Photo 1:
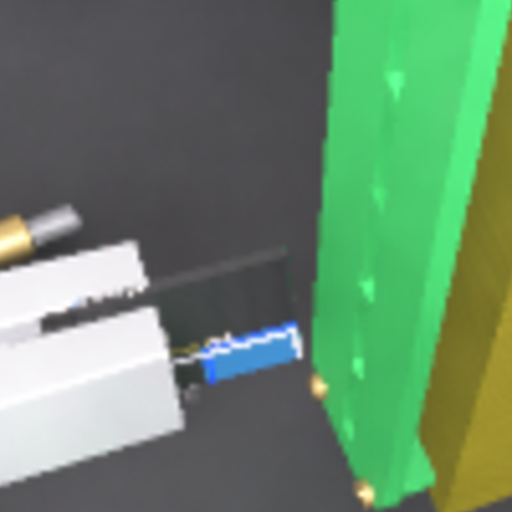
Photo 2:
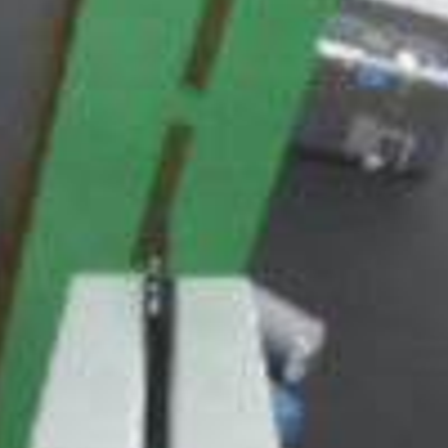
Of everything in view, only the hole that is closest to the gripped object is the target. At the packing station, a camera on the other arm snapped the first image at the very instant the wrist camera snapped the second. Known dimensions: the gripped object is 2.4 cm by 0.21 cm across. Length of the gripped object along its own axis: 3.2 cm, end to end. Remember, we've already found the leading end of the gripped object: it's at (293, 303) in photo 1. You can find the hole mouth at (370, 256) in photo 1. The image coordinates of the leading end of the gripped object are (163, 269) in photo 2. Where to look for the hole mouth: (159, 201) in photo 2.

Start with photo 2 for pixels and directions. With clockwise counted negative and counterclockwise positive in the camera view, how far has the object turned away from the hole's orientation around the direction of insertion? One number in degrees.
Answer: +15°
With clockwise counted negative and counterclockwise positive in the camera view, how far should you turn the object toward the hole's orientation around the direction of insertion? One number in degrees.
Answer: -15°
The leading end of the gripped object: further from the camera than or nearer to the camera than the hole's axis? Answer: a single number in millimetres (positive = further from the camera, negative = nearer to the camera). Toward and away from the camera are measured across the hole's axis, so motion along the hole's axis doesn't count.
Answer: 4.8
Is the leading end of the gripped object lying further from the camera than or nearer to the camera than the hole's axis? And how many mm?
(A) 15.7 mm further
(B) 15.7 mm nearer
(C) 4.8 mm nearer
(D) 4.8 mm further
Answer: D
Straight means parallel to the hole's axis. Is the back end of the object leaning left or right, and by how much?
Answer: Left, 6°
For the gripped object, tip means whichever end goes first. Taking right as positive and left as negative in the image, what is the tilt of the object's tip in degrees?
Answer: 6°
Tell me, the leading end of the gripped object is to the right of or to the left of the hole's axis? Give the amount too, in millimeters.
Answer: 1.3 mm left
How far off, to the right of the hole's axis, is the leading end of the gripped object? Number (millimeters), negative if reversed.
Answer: -1.3
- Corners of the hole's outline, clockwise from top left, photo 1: (370, 204), (381, 227), (370, 304), (360, 283)
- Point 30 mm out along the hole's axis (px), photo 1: (181, 323)
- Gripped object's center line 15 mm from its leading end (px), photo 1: (196, 329)
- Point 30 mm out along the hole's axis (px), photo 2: (178, 299)
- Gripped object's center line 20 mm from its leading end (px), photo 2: (161, 342)
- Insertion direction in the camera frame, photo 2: [-0.16, -0.60, 0.79]
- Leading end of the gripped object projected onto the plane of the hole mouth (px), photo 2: (156, 231)
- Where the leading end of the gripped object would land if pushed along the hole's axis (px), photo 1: (370, 275)
